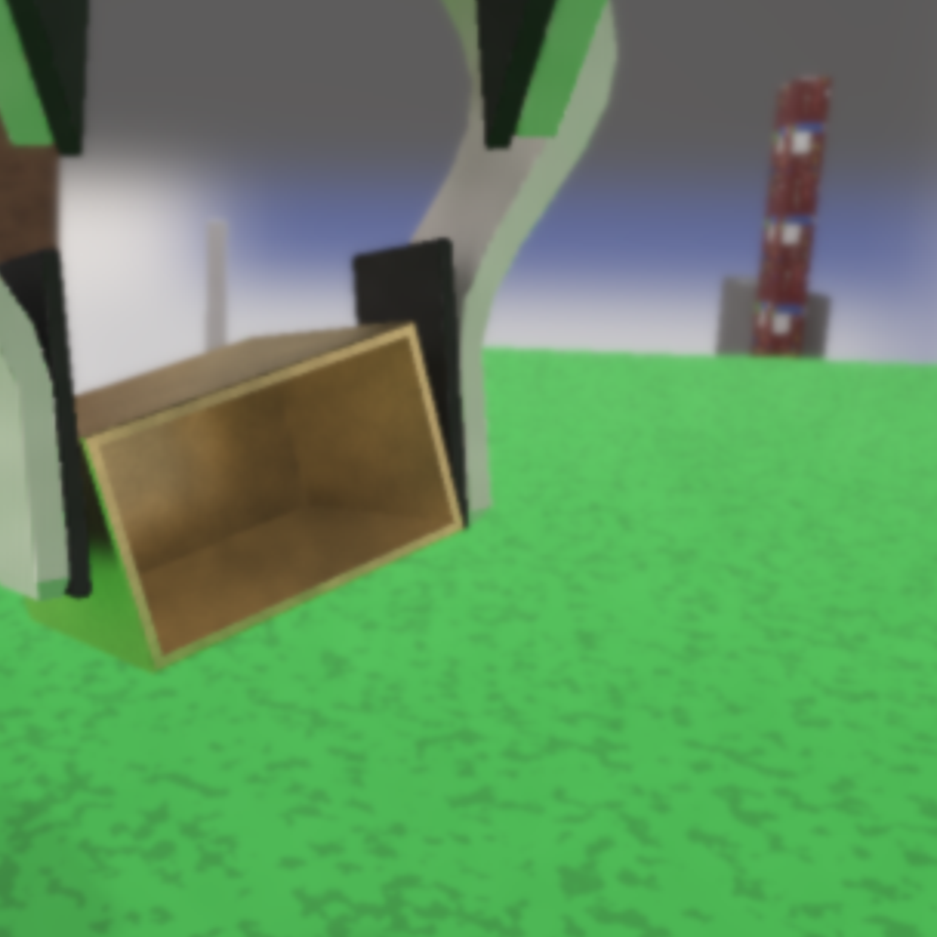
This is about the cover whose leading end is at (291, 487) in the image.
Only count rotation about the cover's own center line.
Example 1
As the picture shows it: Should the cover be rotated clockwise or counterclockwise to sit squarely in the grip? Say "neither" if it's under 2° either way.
clockwise

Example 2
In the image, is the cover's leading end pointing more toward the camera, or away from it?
toward

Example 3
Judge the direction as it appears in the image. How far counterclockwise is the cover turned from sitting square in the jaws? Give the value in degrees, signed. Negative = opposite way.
12

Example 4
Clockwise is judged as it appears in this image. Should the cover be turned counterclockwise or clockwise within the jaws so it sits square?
clockwise

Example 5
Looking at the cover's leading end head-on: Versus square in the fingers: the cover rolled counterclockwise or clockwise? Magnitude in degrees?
12° counterclockwise
